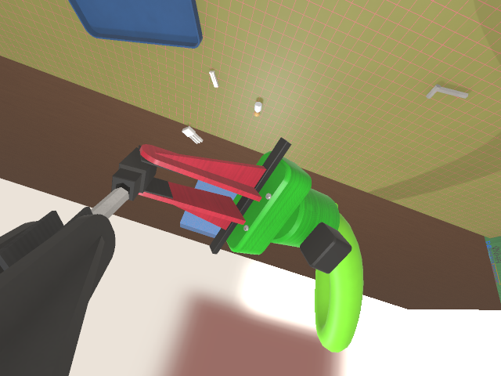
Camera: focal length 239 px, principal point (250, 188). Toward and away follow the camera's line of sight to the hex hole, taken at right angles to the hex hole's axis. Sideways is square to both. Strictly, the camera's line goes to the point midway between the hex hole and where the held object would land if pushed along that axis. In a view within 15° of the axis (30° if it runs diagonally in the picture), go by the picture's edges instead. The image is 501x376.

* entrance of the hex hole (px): (122, 189)
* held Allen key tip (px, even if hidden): (122, 193)
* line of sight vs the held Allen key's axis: 46 degrees
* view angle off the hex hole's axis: 37 degrees
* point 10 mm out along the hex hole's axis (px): (114, 198)
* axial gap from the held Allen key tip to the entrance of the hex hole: 11 mm
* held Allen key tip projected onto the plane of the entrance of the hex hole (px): (131, 182)
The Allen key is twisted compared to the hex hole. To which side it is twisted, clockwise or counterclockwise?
Counterclockwise
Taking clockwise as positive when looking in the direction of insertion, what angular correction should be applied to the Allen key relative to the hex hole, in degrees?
9°
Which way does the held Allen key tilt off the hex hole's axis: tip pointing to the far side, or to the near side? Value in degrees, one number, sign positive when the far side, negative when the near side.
-8
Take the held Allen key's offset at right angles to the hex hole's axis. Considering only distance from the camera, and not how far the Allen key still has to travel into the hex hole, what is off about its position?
It is too close to the camera
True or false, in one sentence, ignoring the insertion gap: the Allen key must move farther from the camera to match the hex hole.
True, it must move farther from the camera.
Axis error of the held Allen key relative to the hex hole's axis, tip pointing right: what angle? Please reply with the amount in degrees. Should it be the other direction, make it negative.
+6
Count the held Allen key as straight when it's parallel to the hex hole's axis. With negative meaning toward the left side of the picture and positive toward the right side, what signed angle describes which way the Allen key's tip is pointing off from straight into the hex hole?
+6°
